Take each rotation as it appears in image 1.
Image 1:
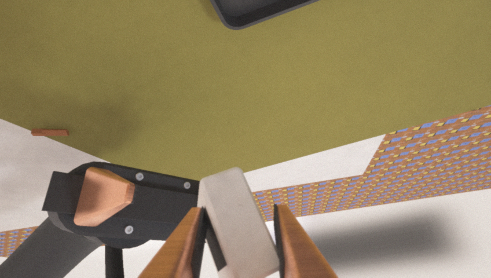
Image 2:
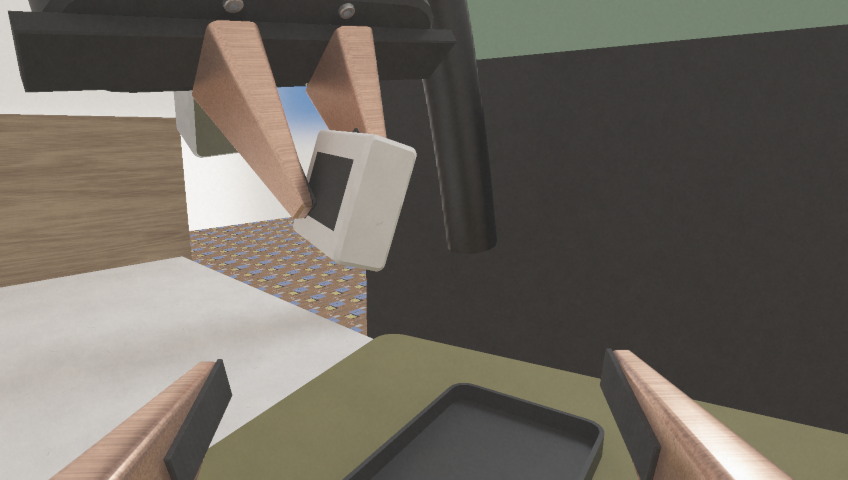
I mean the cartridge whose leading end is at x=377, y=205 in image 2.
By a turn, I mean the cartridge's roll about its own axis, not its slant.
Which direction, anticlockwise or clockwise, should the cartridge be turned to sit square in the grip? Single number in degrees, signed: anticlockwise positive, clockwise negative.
-23
